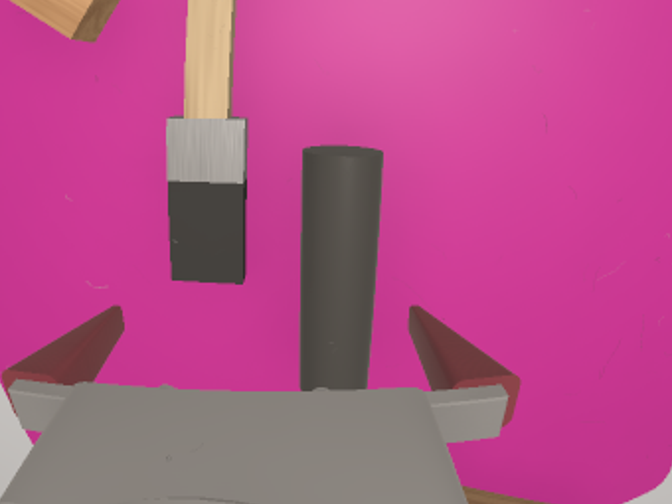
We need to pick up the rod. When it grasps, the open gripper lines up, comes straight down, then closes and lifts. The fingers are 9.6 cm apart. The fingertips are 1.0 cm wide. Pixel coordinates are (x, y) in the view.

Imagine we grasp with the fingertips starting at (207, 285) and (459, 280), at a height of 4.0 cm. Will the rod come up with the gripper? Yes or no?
No
